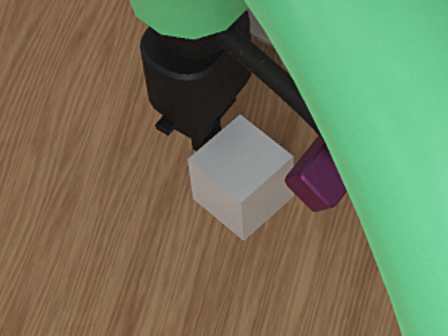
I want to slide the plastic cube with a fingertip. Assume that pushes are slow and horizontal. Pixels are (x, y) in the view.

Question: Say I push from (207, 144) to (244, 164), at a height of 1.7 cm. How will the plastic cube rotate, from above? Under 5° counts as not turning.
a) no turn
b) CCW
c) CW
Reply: c
